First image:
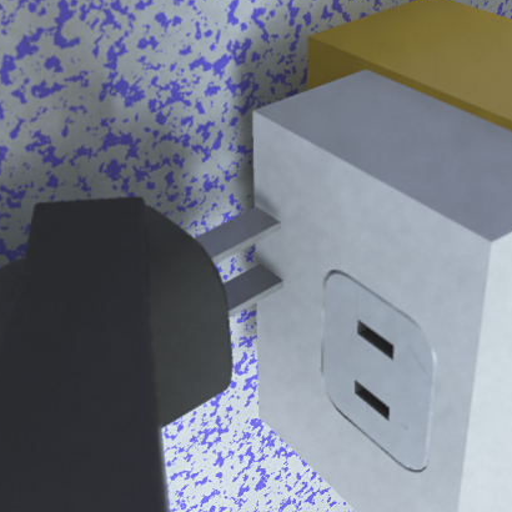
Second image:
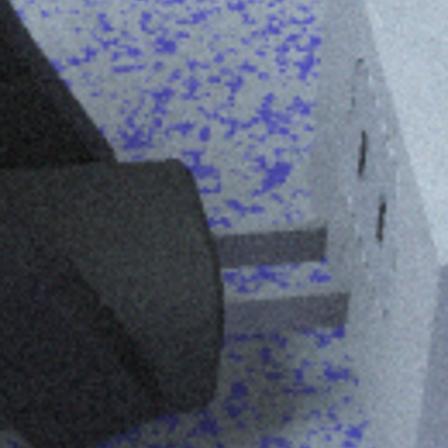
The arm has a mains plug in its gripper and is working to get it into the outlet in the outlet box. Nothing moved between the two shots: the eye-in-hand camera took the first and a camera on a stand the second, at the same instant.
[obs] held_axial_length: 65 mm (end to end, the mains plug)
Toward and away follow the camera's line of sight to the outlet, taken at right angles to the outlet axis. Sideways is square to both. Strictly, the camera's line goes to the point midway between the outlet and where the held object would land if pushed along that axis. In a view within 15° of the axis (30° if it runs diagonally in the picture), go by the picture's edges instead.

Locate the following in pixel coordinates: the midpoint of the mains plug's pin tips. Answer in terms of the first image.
(271, 246)
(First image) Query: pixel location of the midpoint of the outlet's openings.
(373, 370)
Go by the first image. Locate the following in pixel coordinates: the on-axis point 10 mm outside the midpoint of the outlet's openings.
(325, 396)
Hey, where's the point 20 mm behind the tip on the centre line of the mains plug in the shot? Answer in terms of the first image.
(179, 296)
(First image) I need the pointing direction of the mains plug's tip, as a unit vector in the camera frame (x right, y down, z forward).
[0.84, -0.37, 0.39]
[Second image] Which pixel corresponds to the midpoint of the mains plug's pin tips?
(336, 272)
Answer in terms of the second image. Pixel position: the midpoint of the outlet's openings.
(371, 187)
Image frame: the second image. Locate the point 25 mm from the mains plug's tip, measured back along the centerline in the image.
(153, 287)
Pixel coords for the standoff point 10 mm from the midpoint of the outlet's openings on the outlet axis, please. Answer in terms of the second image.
(294, 191)
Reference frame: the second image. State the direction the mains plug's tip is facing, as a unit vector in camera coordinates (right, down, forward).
[0.94, -0.06, 0.32]
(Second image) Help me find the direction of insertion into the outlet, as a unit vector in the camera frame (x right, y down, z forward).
[0.96, -0.05, 0.26]
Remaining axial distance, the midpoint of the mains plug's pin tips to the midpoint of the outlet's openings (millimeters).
1 mm
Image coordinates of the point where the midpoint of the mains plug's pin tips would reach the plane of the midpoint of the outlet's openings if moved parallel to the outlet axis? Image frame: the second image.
(340, 272)
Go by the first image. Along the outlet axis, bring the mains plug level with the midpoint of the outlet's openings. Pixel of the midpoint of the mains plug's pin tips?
(274, 244)
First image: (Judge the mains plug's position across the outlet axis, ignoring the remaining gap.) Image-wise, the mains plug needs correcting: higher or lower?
Lower
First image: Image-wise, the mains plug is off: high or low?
High
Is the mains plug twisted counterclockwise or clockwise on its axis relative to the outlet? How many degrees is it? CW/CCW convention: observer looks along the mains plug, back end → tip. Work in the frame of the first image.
Clockwise, 1°
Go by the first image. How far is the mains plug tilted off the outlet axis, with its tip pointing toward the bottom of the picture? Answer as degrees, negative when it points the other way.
-4
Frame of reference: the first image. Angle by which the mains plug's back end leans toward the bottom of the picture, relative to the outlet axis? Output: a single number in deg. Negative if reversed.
+4
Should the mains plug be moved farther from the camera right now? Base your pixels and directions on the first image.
No
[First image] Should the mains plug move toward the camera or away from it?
toward
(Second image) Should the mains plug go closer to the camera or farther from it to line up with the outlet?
Closer
